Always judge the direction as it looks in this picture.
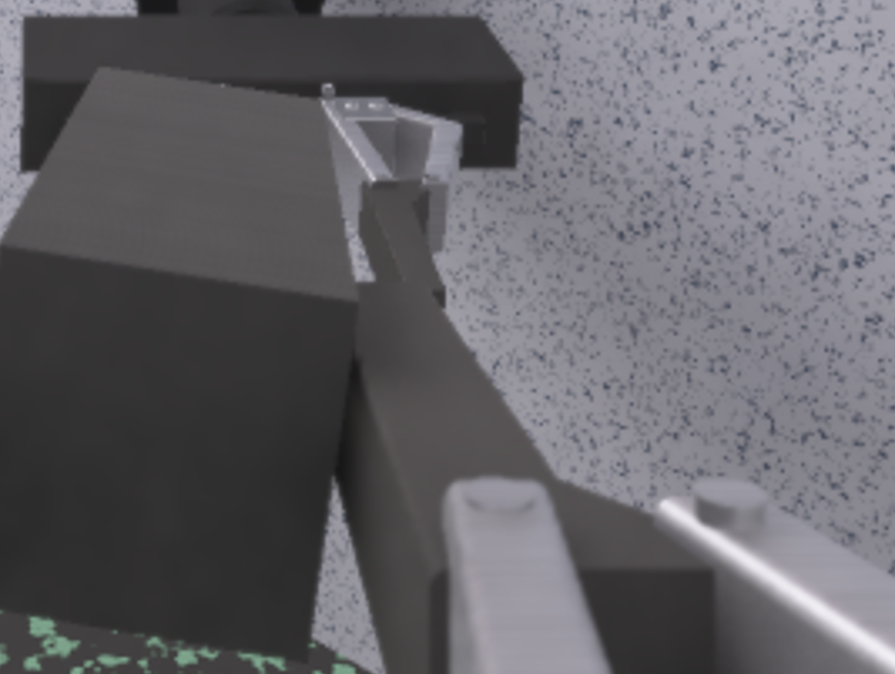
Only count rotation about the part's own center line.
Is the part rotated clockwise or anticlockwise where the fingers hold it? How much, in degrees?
clockwise, 8.0°
